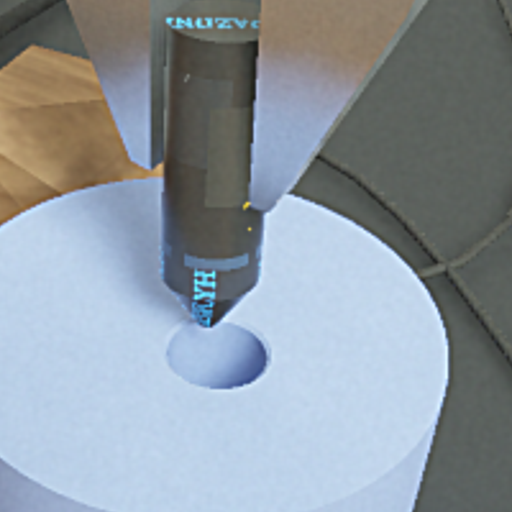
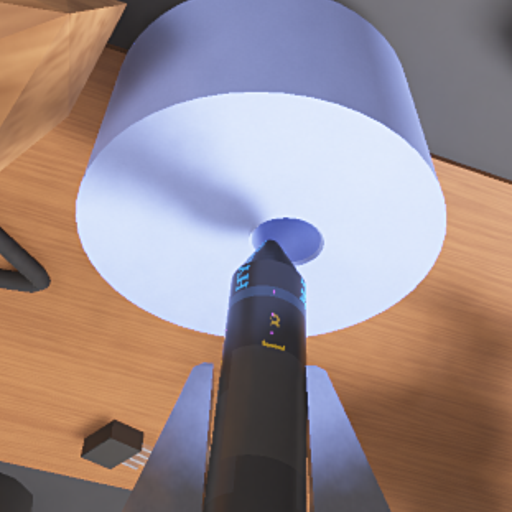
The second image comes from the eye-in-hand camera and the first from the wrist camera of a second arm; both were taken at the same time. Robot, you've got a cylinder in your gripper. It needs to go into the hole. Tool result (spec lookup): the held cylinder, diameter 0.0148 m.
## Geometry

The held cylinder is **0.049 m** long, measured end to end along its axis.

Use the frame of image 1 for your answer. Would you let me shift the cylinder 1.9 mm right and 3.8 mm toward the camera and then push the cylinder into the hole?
Not yet. Tilt the cylinder's rear end 5° toward the camera, pivoting on its leading end. Then make that move, and slide it straight in.
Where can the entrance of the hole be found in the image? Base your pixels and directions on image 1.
(217, 351)
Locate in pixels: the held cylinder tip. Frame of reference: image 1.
(207, 320)
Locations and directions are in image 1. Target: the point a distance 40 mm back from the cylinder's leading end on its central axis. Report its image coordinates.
(220, 78)
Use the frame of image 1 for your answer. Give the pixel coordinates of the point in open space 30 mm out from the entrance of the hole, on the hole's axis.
(233, 186)
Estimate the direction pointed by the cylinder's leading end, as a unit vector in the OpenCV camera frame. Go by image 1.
[-0.02, 0.82, 0.57]
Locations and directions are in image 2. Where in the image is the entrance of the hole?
(286, 243)
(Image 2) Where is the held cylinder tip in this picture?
(270, 245)
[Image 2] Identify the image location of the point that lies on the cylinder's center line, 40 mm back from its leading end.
(256, 491)
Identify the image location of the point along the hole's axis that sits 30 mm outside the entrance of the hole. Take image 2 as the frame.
(291, 410)
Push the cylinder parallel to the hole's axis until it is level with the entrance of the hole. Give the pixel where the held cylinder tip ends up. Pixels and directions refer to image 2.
(270, 234)
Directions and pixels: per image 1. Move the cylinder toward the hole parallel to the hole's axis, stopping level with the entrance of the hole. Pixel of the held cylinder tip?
(206, 333)
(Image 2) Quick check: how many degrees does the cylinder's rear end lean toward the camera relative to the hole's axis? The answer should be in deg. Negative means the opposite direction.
4
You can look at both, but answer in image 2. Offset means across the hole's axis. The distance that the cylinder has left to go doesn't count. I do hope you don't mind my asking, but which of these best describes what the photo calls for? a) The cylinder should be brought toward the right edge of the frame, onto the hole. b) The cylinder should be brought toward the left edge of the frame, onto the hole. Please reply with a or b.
a
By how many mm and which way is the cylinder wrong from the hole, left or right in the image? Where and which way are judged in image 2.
3.3 mm left
